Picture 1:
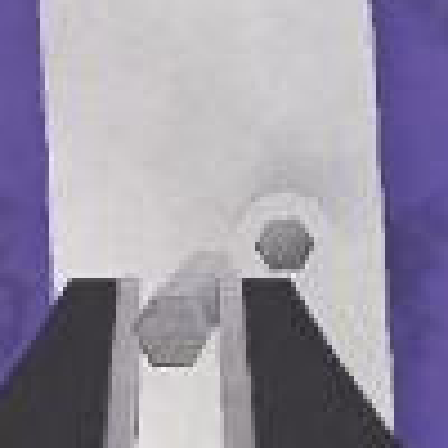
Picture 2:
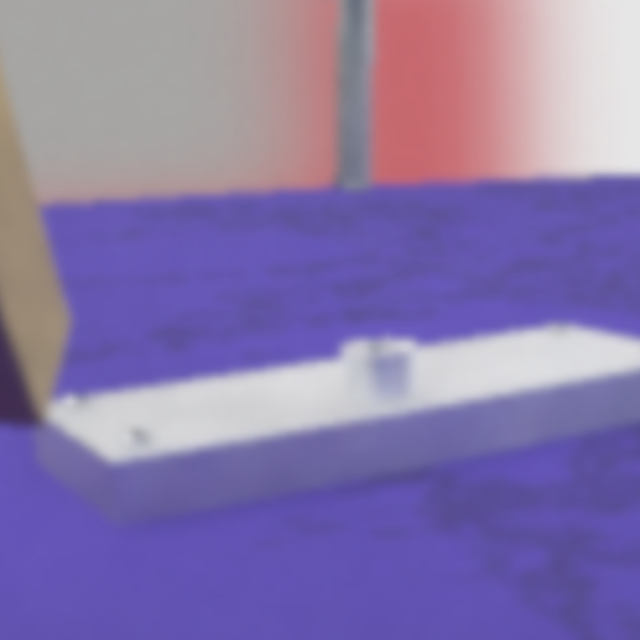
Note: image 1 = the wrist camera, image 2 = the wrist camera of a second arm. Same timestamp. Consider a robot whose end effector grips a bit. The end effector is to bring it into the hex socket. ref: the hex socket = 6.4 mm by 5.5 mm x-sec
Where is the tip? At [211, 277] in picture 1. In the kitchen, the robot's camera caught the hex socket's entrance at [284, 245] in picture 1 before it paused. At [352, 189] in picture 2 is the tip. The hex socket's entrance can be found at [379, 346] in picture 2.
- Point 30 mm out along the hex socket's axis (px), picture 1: [297, 298]
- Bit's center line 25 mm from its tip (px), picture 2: [355, 19]
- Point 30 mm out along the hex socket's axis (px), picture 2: [371, 136]
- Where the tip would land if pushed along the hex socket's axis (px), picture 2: [358, 338]
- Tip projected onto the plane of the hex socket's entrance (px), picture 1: [212, 240]
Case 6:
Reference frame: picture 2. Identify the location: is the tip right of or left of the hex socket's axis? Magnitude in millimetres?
Left, 3 mm
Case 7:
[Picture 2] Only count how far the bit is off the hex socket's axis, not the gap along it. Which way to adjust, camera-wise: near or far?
Near.
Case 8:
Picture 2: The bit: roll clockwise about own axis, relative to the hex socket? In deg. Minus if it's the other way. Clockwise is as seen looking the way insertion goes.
3
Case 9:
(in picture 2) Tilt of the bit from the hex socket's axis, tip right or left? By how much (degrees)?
Left, 3°
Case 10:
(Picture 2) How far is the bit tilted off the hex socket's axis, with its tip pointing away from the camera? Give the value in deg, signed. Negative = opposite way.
-5
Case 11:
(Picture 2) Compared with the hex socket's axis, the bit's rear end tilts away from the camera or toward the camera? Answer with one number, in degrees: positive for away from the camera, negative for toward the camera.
5
